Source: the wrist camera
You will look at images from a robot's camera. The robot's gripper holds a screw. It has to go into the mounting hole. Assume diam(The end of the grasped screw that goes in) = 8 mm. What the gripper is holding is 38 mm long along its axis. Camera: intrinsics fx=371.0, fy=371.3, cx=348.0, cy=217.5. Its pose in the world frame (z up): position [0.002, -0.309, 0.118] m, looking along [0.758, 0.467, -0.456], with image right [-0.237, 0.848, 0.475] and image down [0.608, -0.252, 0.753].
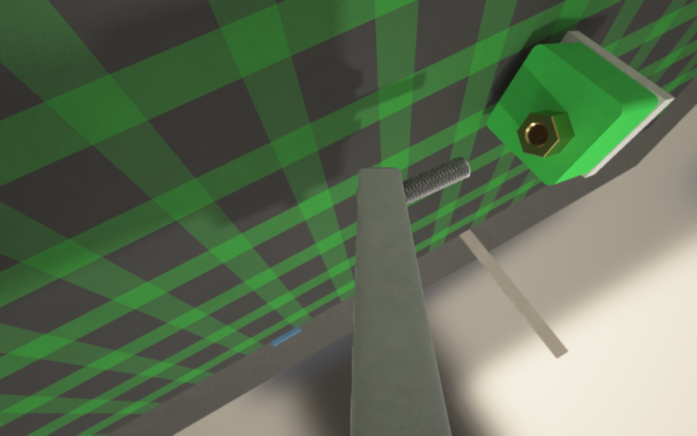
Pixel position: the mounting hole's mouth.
(536, 135)
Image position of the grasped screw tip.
(463, 166)
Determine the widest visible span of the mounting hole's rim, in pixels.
22 px
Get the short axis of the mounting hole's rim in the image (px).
20 px
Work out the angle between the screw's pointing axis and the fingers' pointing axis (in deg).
63 deg
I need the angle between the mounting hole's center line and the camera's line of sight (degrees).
34 deg
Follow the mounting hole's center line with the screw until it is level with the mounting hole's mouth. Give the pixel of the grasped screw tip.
(550, 143)
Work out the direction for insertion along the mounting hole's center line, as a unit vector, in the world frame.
[0.00, 1.00, 0.00]
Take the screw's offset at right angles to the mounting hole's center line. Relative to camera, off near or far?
Near
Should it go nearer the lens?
No
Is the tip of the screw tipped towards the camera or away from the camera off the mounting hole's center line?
Towards
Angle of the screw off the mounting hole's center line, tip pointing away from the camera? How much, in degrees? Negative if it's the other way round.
-13
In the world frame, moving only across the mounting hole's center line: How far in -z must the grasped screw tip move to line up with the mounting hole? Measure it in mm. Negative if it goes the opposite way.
6.7
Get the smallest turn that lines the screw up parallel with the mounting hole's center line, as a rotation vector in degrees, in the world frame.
[-1, 0, -16]
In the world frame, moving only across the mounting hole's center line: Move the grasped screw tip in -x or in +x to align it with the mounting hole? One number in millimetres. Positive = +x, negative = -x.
1.2
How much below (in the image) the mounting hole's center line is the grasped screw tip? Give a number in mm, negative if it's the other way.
4.7
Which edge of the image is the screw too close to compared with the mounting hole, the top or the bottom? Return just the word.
bottom
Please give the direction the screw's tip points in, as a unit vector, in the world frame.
[-0.27, 0.96, 0.02]
